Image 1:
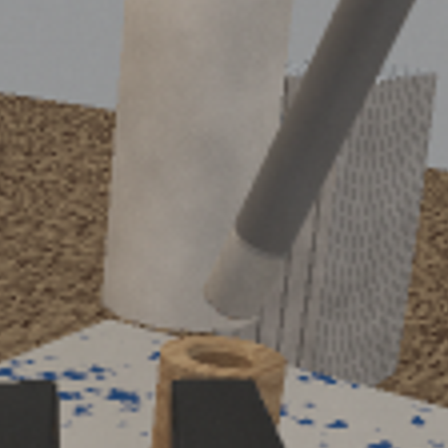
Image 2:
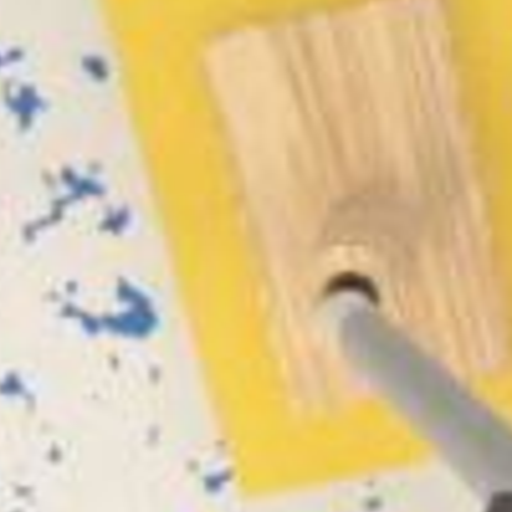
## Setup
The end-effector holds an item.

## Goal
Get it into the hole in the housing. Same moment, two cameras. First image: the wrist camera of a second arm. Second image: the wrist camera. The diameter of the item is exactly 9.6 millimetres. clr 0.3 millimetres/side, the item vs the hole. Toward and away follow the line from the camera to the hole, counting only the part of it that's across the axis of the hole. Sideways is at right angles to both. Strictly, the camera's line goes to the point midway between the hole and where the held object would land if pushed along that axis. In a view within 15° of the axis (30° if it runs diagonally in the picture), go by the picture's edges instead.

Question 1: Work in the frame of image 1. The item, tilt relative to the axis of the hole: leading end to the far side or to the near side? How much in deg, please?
13° to the far side

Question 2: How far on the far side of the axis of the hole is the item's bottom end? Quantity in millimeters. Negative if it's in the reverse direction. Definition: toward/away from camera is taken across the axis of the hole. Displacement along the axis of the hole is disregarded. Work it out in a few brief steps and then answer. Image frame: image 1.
Image 1: leading end at x=228, y=306, hole at x=223, y=355
Image 2: leading end at x=343, y=317, hole at x=348, y=301
Let g be the gap along the axis, d the offset away from image 1's camera, and s the offset to the right in image 1
s ≈ -0.1 mm
In image 1 it looks 7.8 mm out along the axis: 0.95 g + 0.31 d = 7.8
In image 2 it looks 0.1 mm across the axis (right is positive): -0.88 d + 0.47 s = 0.1
Solving: g = 8.3 mm, d = -0.2 mm
So: -0.2

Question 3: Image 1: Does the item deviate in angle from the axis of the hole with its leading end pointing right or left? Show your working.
Leading end at x=228, y=306
30 mm back along its center line: x=307, y=143
If it were straight, that would be at x=248, y=116
The difference has a component of 60.9 px right
At about 6.72 px/mm, that's 60.9 / 6.72 = 9.1 mm
Its back end leans asin(9.1 / 30) = 18° that way, so its leading end points left
So: Left

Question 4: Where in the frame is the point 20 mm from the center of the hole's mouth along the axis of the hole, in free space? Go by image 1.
x=237, y=233

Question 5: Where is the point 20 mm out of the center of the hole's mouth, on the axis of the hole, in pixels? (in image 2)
x=335, y=338

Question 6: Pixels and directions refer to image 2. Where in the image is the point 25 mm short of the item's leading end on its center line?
x=386, y=358

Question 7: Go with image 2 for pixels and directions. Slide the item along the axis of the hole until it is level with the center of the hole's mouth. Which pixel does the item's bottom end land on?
x=349, y=302

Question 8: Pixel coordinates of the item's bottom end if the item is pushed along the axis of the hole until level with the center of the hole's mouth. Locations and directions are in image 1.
x=223, y=355
